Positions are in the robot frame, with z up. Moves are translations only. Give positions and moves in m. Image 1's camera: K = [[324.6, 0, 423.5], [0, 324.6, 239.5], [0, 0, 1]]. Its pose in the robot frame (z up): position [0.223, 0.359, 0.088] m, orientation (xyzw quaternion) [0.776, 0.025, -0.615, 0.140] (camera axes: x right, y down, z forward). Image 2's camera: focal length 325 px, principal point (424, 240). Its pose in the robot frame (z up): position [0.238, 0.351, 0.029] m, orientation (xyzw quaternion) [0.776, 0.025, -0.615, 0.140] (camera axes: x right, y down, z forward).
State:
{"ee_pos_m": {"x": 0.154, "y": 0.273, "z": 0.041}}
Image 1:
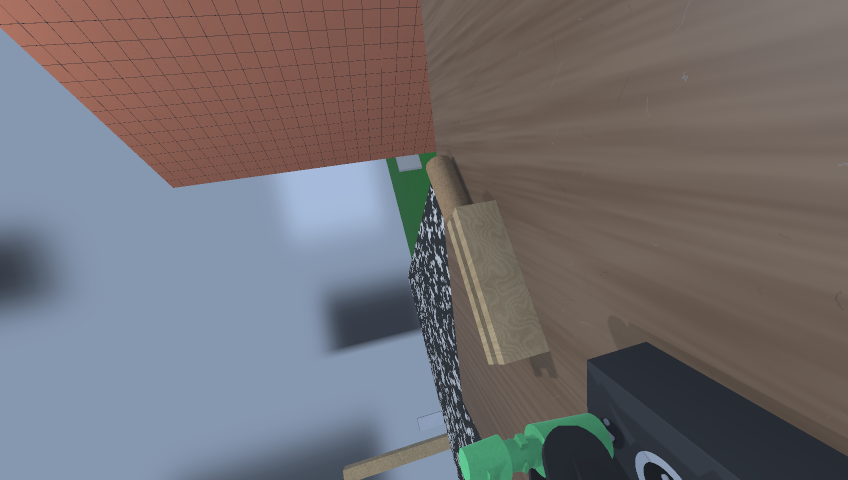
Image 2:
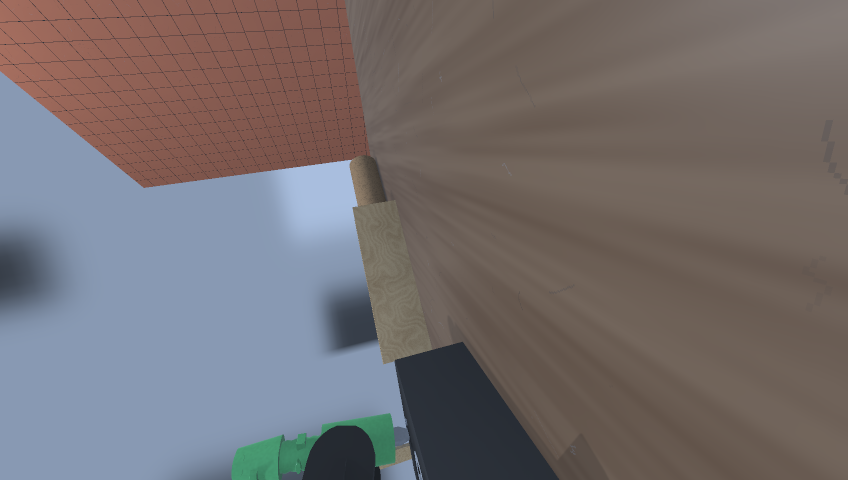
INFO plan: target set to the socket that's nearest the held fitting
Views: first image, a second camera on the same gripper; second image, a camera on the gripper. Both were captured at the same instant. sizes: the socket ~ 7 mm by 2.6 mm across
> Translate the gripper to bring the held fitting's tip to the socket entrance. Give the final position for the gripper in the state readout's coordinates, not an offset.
{"x": 0.153, "y": 0.272, "z": 0.041}
